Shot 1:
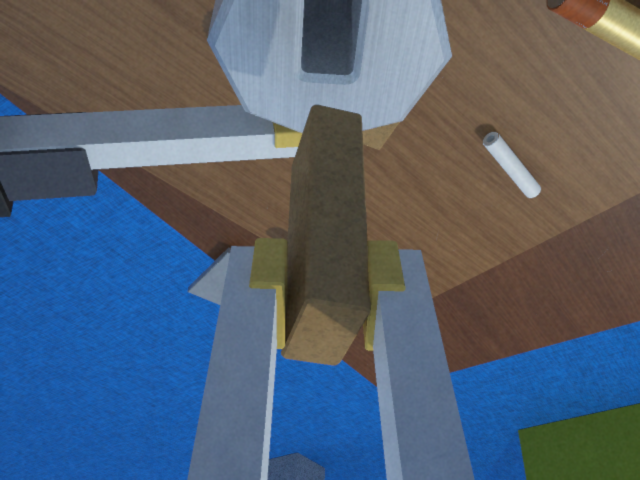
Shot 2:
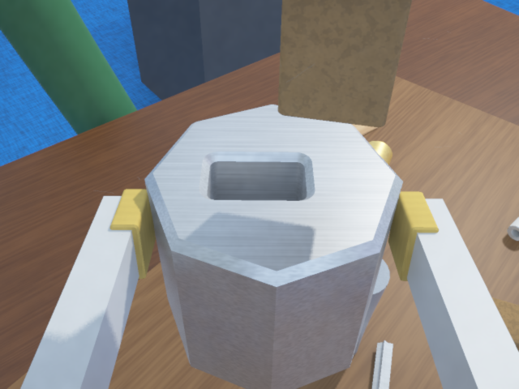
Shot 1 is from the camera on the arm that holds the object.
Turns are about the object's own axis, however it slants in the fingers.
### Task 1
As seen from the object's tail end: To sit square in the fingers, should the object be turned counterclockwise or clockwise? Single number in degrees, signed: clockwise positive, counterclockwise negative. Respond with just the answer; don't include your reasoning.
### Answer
-14

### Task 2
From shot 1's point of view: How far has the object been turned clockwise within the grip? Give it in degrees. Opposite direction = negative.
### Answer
14

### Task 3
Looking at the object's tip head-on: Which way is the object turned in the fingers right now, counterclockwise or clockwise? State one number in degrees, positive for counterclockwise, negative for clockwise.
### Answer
14
